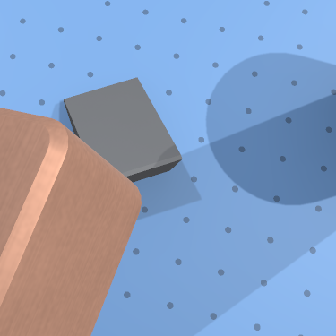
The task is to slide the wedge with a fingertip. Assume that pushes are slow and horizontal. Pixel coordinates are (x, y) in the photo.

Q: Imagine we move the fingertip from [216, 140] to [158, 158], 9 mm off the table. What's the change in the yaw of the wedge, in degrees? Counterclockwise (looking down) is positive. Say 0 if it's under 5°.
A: -19
